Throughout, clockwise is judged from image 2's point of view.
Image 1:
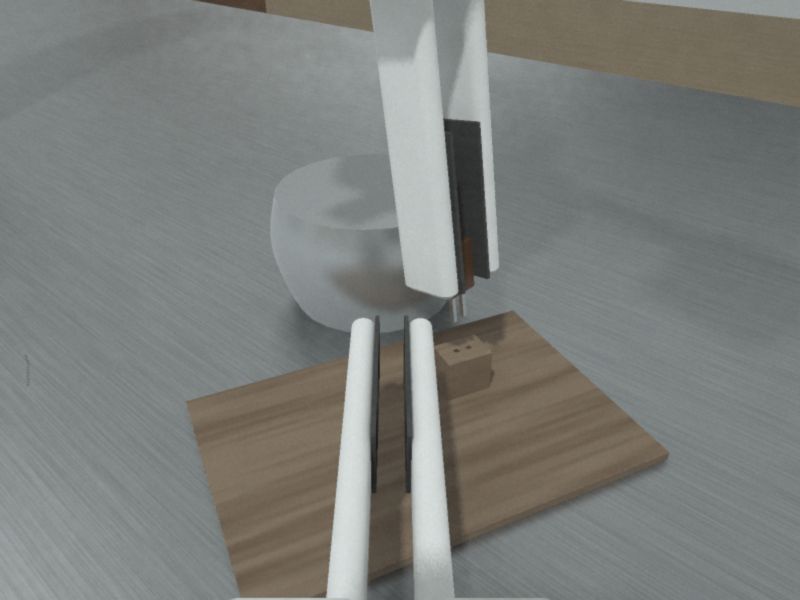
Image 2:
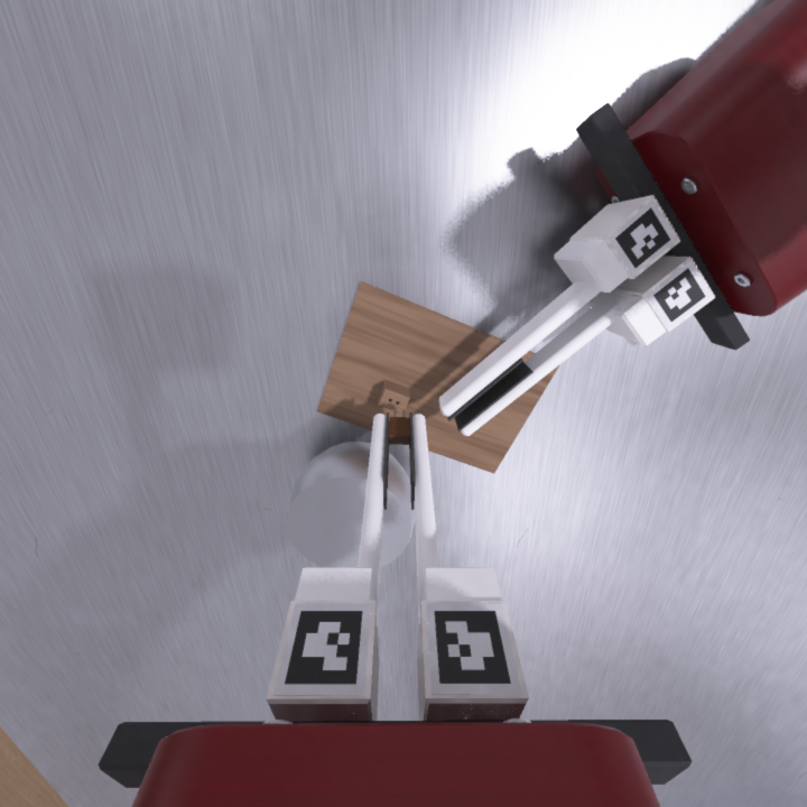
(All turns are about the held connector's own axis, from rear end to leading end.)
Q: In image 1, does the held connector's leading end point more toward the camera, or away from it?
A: Away
